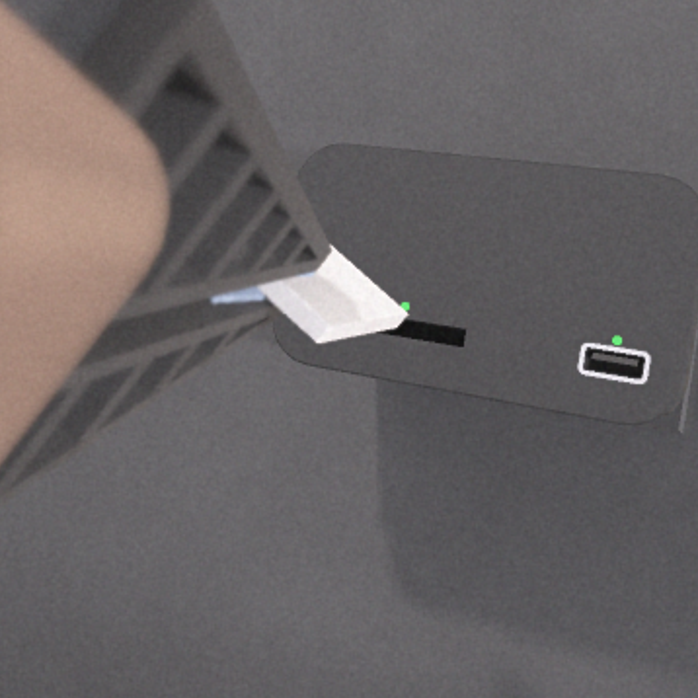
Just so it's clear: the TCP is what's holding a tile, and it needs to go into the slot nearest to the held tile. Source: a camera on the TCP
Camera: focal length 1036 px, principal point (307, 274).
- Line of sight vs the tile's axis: 17 degrees
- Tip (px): (346, 270)
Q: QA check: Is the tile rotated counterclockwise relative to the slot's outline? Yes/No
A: No
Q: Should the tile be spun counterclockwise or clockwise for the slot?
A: Counterclockwise
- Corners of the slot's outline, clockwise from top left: (343, 308), (466, 328), (463, 347), (340, 326)
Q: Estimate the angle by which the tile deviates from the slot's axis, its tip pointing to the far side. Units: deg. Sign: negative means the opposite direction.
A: +5
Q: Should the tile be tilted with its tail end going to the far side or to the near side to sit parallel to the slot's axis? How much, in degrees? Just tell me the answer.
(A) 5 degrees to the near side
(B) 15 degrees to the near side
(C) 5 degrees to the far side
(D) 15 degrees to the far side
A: C
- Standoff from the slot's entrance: 45.4 mm
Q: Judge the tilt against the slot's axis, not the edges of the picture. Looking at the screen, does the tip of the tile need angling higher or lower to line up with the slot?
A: Lower
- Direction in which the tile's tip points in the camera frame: [0.32, 0.00, 0.95]
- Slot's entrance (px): (401, 327)
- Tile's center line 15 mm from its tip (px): (322, 269)
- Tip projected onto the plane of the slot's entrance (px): (411, 292)
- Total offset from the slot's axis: 8.6 mm
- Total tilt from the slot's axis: 7 degrees
